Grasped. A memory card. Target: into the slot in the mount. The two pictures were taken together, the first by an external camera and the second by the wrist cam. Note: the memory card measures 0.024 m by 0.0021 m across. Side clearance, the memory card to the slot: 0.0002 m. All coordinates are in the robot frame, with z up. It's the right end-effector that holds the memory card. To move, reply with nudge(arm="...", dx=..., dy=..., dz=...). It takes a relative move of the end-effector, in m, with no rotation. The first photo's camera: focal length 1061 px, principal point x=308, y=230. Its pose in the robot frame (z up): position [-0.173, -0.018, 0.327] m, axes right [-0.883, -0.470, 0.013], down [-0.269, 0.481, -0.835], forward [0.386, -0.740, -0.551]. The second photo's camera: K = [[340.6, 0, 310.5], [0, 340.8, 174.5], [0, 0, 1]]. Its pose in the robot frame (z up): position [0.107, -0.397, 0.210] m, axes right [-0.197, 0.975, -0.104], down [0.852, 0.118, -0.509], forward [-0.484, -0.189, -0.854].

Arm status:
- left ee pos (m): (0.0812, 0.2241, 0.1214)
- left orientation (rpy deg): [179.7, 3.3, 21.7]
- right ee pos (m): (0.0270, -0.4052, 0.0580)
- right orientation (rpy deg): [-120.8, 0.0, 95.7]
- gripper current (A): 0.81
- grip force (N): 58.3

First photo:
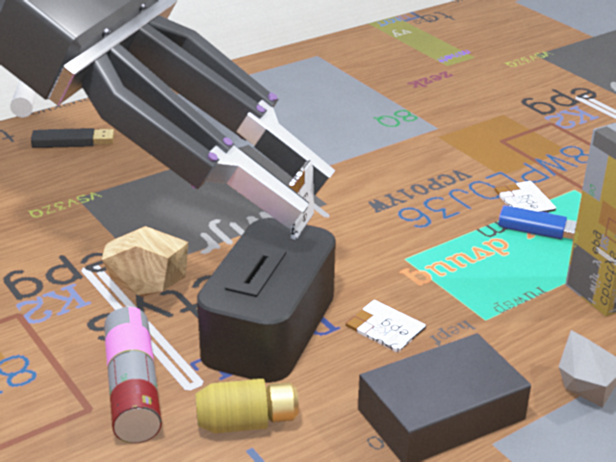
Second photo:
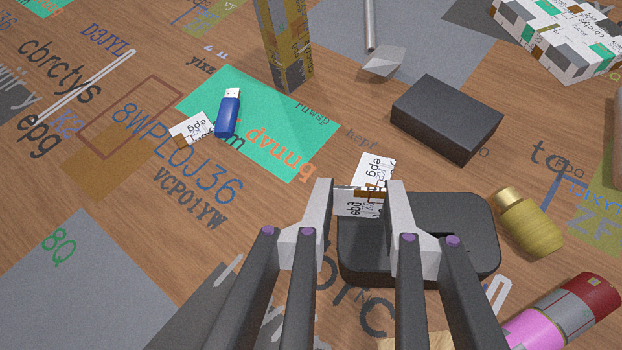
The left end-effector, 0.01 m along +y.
nudge(arm="left", dx=0.0000, dy=0.0100, dz=0.0000)
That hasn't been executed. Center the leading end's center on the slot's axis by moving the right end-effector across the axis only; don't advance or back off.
nudge(arm="right", dx=0.0041, dy=0.0386, dz=0.0000)
